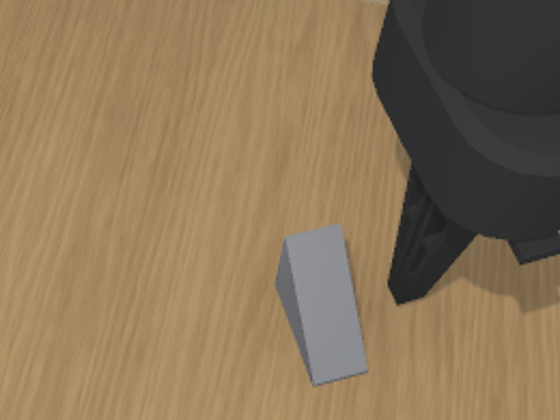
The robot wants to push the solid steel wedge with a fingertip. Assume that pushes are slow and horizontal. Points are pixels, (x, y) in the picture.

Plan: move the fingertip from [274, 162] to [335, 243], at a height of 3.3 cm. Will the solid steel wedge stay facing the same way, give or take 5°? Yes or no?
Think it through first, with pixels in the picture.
In the picture, it goes mostly down.
The center of mass is at [318, 297]. Projected to the push's height, it's at [323, 279].
The push's line passes right of the center of mass.
Pushing down, right of the center of mass, turns it clockwise.
Answer: No
